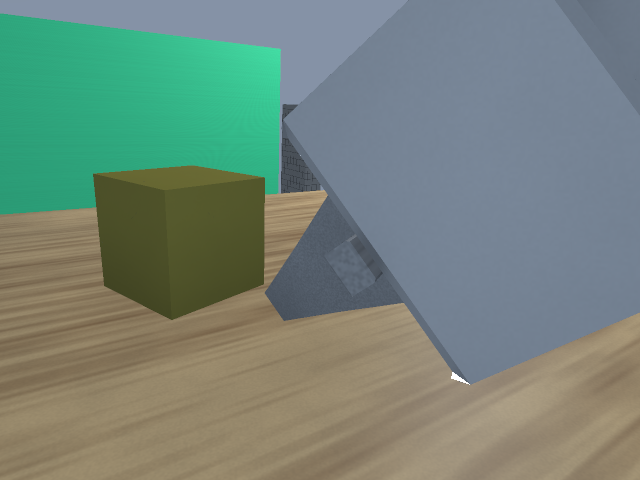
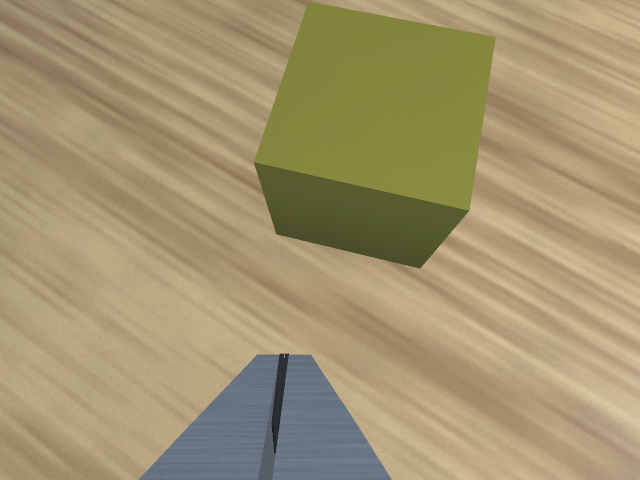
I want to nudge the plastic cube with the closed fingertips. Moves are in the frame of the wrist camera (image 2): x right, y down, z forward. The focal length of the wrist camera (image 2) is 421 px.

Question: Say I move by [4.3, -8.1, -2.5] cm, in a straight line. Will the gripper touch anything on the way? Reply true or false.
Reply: true
